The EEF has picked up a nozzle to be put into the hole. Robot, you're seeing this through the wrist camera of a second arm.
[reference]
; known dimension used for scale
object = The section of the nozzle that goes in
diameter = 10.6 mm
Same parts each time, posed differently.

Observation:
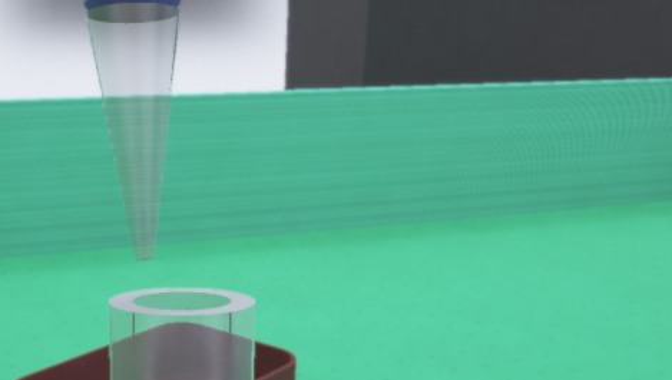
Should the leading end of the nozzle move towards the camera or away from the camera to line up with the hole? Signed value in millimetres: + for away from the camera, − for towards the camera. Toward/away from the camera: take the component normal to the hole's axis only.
-6
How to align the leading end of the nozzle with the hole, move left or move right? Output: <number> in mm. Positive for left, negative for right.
-4
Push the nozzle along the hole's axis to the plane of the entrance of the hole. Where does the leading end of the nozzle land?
[145, 291]

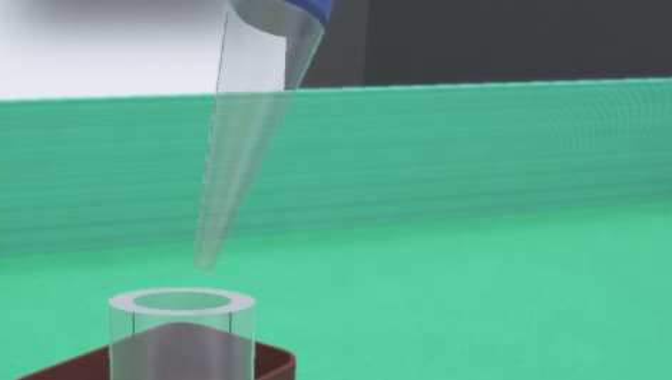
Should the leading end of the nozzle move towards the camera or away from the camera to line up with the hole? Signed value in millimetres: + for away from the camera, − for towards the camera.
4
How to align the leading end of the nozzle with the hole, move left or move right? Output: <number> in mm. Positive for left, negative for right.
2
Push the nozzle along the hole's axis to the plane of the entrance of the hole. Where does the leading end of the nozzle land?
[201, 306]
